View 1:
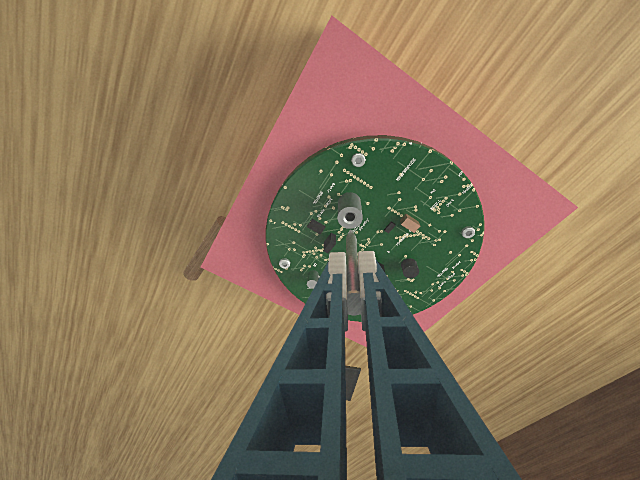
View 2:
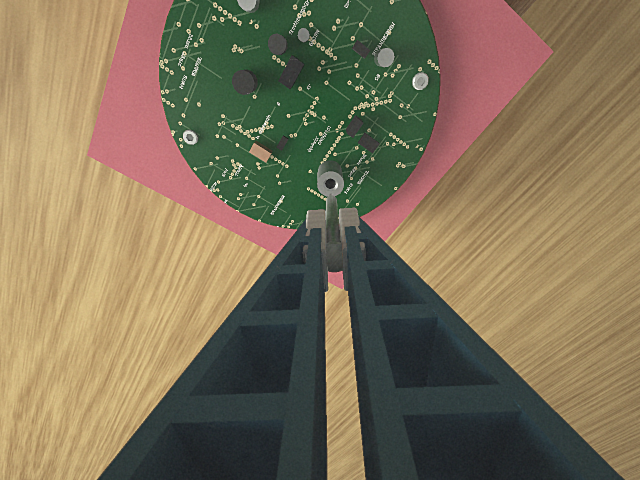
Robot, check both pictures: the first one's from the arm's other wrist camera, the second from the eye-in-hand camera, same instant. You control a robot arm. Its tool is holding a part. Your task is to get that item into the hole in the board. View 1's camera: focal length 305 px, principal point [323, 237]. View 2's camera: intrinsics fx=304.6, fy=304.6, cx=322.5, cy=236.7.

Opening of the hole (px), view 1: [350, 218]
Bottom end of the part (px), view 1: [350, 230]
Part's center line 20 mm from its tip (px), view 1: [352, 260]
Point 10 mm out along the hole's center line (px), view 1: [350, 230]
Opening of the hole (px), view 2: [330, 184]
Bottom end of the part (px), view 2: [331, 194]
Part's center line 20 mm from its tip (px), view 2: [332, 219]
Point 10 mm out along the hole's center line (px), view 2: [331, 194]
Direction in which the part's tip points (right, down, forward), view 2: [0.00, -0.51, 0.86]
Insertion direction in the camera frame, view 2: [0.00, -0.50, 0.86]
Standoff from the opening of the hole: 1.00 cm
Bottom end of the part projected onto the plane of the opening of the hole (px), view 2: [330, 184]
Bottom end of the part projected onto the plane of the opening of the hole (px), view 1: [350, 218]
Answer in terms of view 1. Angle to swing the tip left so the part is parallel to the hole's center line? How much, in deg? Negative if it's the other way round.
0
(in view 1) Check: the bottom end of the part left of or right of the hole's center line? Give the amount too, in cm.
0.01 cm right
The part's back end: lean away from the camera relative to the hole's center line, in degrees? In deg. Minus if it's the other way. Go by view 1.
0
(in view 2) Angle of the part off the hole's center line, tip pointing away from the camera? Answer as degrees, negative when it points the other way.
0
